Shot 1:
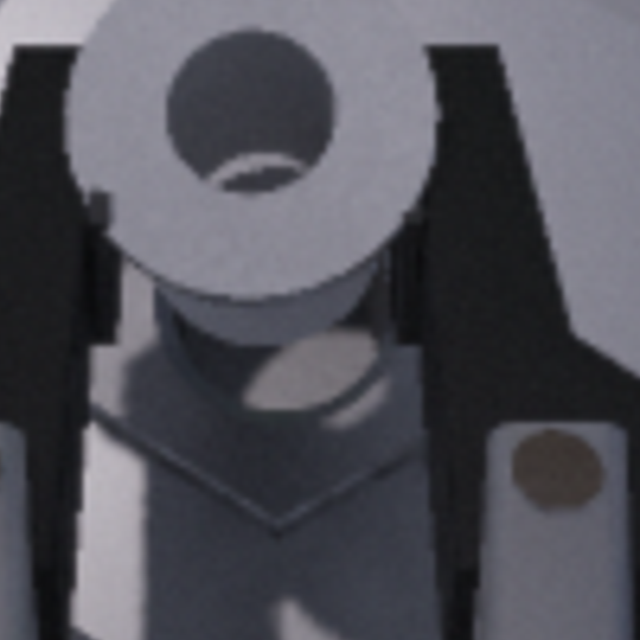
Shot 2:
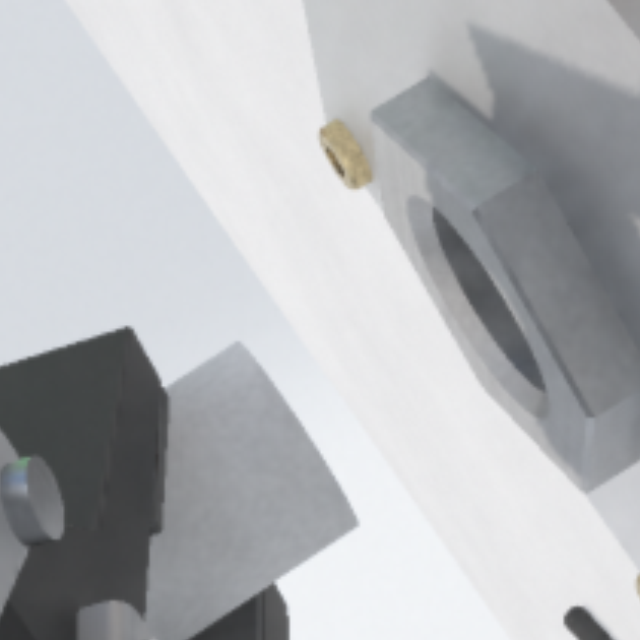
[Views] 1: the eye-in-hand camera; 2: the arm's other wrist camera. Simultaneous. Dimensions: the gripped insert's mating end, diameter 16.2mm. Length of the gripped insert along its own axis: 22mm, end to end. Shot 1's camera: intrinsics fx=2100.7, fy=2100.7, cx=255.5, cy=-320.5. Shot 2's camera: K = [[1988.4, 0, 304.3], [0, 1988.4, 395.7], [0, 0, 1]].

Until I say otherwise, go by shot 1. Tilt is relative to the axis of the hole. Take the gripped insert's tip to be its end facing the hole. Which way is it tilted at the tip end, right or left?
right
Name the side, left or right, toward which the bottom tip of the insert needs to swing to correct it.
left
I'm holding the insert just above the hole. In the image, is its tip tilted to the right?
Yes
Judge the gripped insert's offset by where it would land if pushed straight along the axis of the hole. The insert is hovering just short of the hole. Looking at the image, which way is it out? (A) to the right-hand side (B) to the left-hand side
B
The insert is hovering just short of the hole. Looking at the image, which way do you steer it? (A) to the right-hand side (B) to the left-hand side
A
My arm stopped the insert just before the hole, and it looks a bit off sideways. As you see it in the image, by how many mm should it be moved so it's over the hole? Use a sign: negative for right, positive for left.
-1.3 mm
